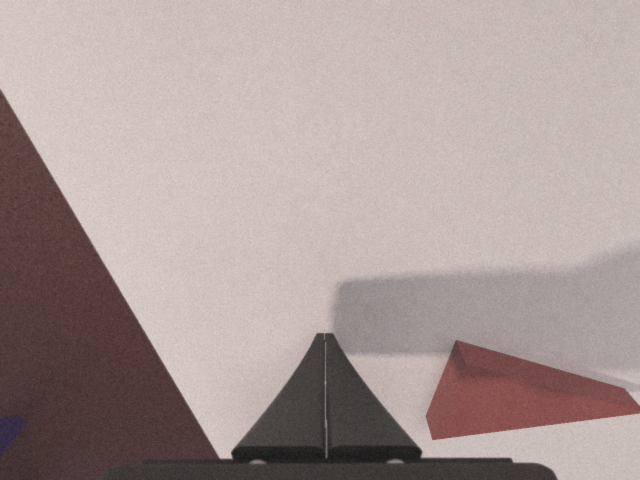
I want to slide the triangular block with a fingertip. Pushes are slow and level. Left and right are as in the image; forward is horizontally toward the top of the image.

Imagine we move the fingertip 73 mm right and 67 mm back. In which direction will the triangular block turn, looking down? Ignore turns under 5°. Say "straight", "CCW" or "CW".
CCW

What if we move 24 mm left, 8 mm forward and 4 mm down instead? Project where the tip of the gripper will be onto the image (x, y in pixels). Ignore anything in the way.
(267, 317)

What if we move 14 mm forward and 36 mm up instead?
(326, 400)

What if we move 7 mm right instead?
(342, 337)

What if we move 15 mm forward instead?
(325, 311)

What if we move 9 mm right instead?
(346, 337)

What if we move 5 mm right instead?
(337, 337)
